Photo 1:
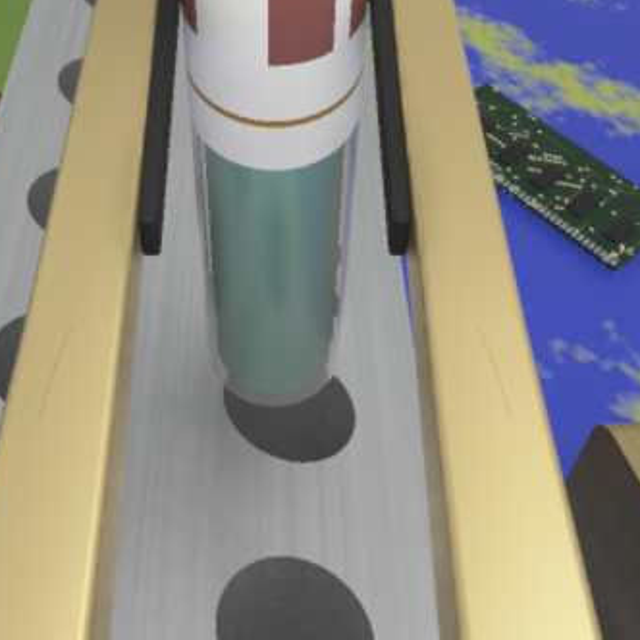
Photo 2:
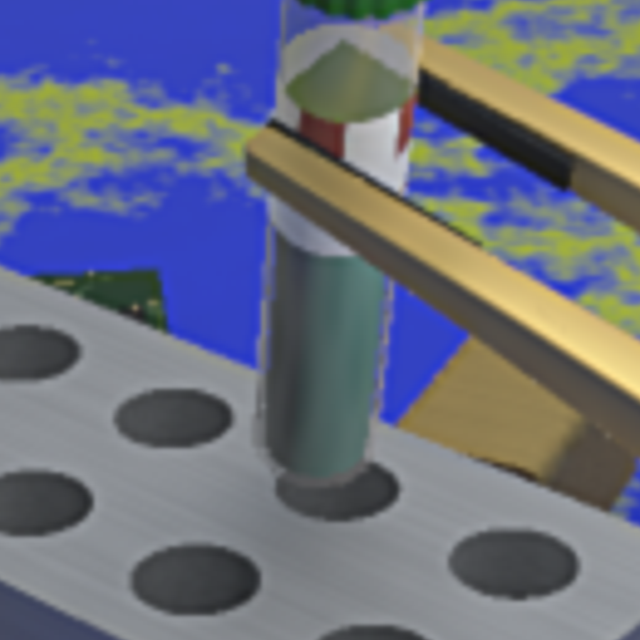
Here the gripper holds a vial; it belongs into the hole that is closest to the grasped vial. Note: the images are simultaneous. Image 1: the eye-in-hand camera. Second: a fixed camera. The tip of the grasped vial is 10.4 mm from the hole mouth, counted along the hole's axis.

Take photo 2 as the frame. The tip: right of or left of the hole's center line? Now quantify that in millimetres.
left, 3.6 mm
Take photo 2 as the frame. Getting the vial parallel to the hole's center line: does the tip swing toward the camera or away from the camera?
toward
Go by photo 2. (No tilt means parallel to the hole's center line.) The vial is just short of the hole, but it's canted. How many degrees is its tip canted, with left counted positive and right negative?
+3°
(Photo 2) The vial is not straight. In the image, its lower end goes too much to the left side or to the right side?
left
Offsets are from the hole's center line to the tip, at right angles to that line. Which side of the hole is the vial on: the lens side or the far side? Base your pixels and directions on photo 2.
the lens side
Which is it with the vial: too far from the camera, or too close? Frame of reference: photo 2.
Too close to the camera, 3.4 mm.
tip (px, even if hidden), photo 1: (274, 344)
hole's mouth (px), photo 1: (289, 403)
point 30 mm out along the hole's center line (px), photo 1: (344, 253)
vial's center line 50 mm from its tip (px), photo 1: (274, 128)
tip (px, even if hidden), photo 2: (314, 442)
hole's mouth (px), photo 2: (337, 487)
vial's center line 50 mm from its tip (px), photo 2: (333, 231)
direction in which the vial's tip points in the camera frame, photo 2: [-0.02, 0.68, 0.73]
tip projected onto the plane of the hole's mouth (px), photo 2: (314, 498)
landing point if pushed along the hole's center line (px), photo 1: (257, 394)
